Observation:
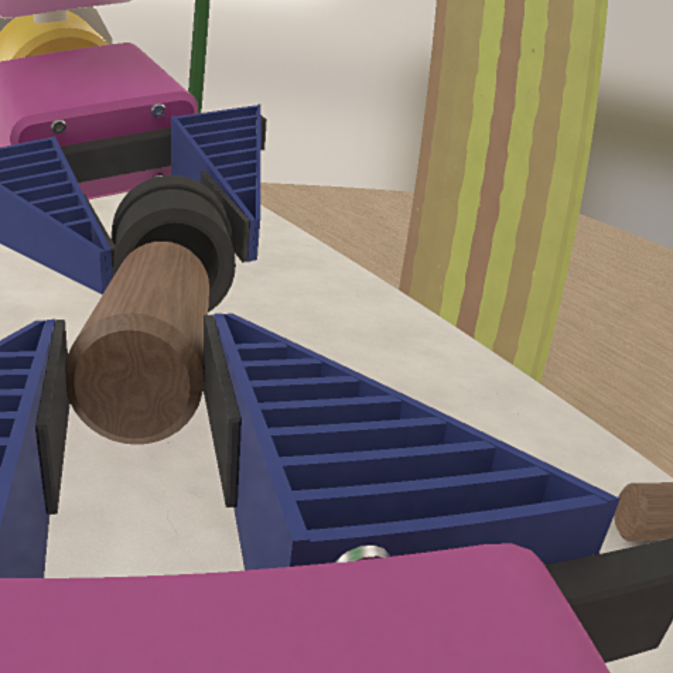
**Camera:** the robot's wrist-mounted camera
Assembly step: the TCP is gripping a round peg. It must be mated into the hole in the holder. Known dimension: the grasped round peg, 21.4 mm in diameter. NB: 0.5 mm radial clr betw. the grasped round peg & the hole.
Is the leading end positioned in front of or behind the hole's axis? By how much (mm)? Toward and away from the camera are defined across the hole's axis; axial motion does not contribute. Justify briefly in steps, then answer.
Leading end at (162, 285), hole at (174, 267)
Gap along the axis ≈ 15.4 mm
Pushed straight in, it lands at (161, 263)
Its miss has a component of 5.6 px toward the viewer
Scale that way ≈ 3.75 px/mm
Offset = 5.6 / 3.75 = 1.5 mm
So: in front, 1.5 mm

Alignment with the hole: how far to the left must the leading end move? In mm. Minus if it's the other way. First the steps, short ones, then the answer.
Leading end at (162, 285), hole at (174, 267)
Gap along the axis ≈ 15.4 mm
Pushed straight in, it lands at (161, 263)
Its miss has a component of 13.4 px to the left
Scale that way ≈ 4.0 px/mm
Offset = 13.4 / 4.0 = 3.4 mm
So: -3.4

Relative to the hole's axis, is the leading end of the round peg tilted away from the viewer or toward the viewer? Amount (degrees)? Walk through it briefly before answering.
If it were straight, the round peg would be seen about 22° from end-on
It's seen about 14° from end-on
Its tail end leans 22 - 14 = 8° toward the viewer, so its leading end points away from the viewer
So: away, 8°

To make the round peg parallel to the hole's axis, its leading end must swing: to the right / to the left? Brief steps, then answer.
Leading end at (162, 285)
50 mm back along its center line: (140, 357)
If it were straight, that would be at (171, 395)
The difference has a component of 26.5 px to the left
At about 5.98 px/mm, that's 26.5 / 5.98 = 4.4 mm
Its tail end leans asin(4.4 / 50) = 5° that way, so its leading end points to the right
So: left

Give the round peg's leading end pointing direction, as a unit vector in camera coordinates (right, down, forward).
[0.08, -0.27, 0.96]

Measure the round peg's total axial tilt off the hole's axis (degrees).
10°
